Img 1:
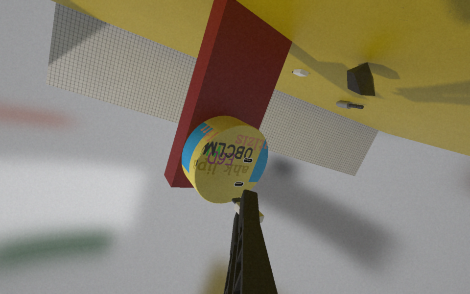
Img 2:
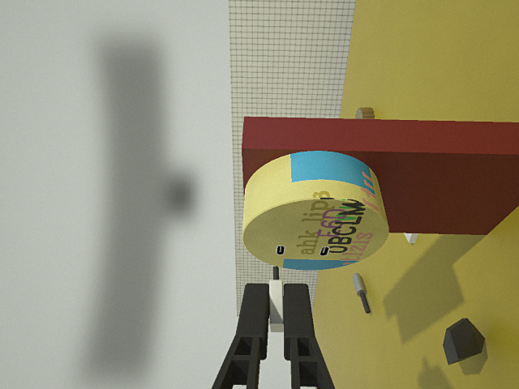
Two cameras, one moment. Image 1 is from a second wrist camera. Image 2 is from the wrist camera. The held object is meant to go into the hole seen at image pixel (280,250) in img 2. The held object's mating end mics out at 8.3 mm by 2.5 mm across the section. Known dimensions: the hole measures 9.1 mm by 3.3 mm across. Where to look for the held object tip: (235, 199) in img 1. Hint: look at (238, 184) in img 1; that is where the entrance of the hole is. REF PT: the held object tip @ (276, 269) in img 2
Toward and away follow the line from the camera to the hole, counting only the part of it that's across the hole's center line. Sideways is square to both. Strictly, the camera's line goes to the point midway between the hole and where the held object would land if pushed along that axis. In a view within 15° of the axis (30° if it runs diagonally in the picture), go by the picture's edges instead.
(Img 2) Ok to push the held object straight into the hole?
No. Roll the held object 4.1° clockwise, as seen from its tail end. Shift the held object 2 mm right and 14 mm away from the camera. Then push it straight in.
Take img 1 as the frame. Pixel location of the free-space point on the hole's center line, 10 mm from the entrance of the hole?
(245, 190)
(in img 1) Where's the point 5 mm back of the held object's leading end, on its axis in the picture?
(239, 202)
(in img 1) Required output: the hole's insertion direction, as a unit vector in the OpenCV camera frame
[-0.54, -0.38, 0.75]
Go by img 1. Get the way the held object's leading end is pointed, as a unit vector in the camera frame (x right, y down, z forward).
[-0.54, -0.37, 0.75]
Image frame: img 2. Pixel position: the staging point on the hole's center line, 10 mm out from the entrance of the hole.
(280, 268)
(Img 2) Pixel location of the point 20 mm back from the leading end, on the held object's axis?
(276, 316)
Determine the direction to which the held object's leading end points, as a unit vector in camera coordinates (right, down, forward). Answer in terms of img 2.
[0.01, -0.80, 0.60]
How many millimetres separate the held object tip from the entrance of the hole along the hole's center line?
17 mm
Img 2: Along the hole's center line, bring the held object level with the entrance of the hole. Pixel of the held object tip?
(275, 236)
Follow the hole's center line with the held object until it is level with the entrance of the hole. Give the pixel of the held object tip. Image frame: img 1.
(224, 187)
